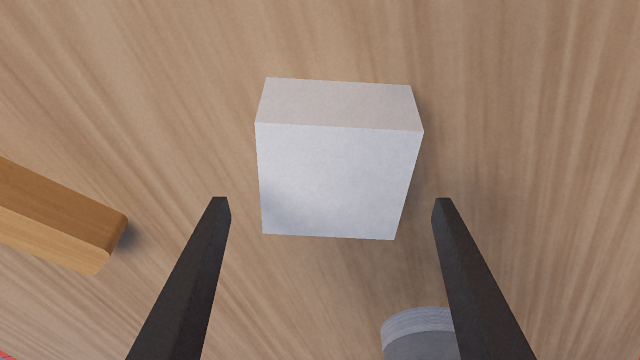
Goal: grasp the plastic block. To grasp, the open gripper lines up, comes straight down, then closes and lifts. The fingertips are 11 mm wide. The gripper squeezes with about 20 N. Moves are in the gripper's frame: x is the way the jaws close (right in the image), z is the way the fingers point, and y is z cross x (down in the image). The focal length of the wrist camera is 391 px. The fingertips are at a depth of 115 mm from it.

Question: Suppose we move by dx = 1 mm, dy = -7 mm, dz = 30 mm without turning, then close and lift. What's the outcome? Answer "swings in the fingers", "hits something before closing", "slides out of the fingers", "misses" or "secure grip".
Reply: secure grip

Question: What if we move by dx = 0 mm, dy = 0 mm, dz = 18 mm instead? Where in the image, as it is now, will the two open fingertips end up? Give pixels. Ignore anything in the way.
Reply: [240, 167] and [422, 167]

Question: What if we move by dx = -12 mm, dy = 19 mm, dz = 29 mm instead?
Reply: [220, 186] and [376, 187]

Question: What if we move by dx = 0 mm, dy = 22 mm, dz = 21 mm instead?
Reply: [250, 206] and [411, 207]

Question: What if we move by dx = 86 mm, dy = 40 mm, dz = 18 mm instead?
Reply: [473, 246] and [629, 248]

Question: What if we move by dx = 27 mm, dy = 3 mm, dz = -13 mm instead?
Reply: [319, 247] and [540, 249]

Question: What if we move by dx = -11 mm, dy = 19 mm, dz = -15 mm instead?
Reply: [193, 285] and [394, 288]

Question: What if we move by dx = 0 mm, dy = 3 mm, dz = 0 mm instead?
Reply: [230, 213] and [431, 214]
